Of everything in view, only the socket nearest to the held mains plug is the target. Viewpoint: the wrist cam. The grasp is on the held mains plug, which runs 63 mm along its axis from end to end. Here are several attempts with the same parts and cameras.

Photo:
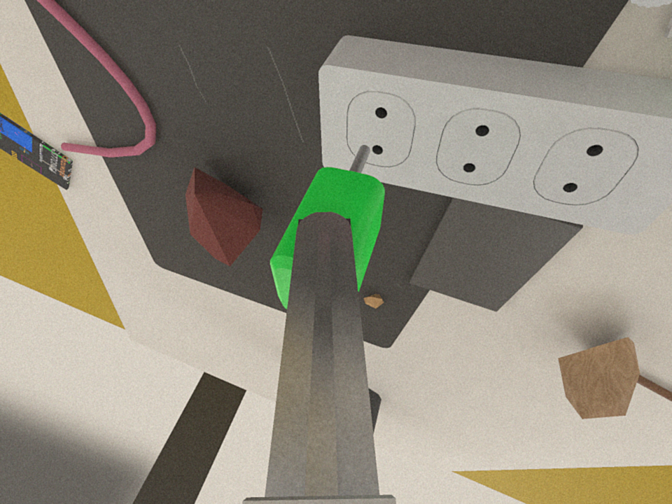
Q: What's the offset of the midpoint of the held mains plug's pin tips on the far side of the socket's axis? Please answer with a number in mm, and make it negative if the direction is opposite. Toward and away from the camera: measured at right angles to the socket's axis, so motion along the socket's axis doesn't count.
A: 0.0

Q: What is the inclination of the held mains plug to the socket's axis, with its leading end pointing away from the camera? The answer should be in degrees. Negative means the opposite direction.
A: 0

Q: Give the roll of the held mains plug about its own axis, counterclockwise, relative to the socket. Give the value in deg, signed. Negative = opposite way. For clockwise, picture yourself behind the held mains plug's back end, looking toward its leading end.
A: 0

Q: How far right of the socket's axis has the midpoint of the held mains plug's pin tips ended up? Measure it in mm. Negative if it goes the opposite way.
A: 0.0

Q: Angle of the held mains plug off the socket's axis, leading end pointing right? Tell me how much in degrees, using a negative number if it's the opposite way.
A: 0
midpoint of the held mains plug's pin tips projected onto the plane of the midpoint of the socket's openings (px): (379, 132)
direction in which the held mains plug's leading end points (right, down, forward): [0.31, -0.76, 0.57]

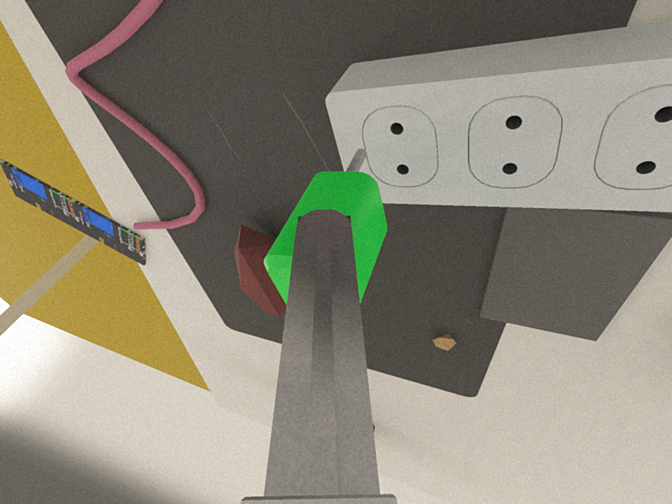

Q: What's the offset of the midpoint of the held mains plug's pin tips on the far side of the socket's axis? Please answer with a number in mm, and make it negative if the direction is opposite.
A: 7.8

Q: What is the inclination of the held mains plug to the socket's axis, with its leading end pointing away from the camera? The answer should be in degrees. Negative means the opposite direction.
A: -1

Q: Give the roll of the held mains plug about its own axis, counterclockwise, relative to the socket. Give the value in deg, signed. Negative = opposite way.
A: 0

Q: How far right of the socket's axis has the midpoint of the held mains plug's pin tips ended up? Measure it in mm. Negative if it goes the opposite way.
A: -8.5

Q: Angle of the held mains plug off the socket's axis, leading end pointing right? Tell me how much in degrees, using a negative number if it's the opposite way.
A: -1
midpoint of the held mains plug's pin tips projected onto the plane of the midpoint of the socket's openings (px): (374, 155)
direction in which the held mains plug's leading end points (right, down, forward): [0.33, -0.73, 0.60]
